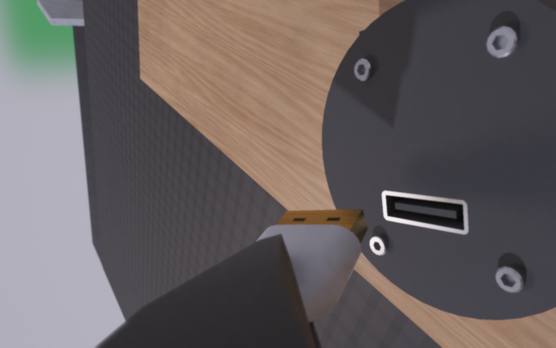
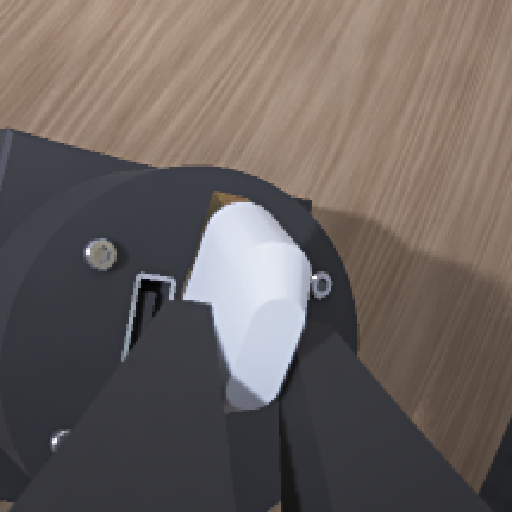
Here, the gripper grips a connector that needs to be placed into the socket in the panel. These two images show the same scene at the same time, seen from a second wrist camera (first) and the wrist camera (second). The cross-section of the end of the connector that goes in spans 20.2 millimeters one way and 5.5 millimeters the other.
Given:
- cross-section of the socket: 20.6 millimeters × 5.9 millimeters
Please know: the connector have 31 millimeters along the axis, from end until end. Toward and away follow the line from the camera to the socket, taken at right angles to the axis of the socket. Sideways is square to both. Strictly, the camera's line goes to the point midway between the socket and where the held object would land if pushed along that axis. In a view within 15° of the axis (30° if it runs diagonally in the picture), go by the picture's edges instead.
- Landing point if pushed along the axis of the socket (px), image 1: (370, 203)
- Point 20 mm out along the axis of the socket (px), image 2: (211, 359)
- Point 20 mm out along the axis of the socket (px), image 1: (363, 235)
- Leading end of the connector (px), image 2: (211, 255)

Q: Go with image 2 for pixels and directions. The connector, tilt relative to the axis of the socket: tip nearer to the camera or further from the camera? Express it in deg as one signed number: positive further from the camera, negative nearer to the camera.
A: 15

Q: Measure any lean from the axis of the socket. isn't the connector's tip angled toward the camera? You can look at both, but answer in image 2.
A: no
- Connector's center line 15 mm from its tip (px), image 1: (300, 257)
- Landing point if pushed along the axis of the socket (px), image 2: (160, 250)
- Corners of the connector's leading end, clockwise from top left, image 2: (213, 190), (248, 198), (209, 315), (175, 309)
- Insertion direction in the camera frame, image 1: [0.80, -0.20, 0.57]
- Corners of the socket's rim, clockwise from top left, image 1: (385, 194), (463, 204), (464, 230), (386, 216)
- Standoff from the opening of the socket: 16.0 mm
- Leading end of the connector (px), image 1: (325, 218)
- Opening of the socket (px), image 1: (421, 210)
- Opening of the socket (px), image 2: (146, 338)
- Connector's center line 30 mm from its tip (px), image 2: (262, 350)

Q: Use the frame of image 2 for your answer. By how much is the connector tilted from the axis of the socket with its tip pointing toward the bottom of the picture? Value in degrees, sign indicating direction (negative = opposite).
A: -23

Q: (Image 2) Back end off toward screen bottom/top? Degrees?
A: Toward screen bottom, 23°

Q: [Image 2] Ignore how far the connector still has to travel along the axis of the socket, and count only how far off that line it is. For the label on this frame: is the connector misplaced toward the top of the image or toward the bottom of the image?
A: Top

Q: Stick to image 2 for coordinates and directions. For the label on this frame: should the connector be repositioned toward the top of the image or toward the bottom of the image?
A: Bottom

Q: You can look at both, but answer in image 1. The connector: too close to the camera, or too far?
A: Too far

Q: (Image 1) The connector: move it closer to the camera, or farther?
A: Closer

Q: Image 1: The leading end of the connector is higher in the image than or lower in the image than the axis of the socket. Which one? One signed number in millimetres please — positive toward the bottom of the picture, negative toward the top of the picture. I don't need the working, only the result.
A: -6.3
